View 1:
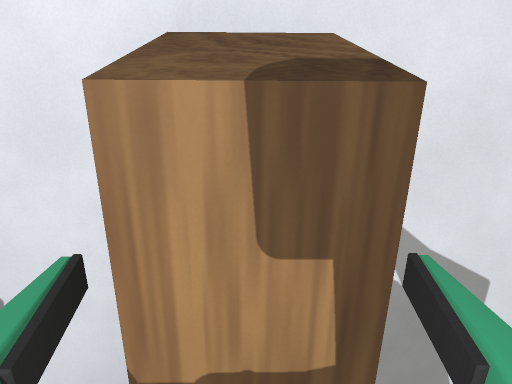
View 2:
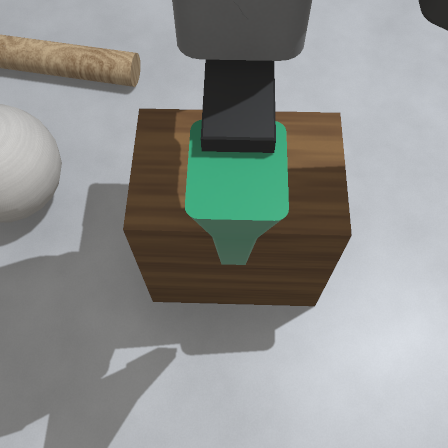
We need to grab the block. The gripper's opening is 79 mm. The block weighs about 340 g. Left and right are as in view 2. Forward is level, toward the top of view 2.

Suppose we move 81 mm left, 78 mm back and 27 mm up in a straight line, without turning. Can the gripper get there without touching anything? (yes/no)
no
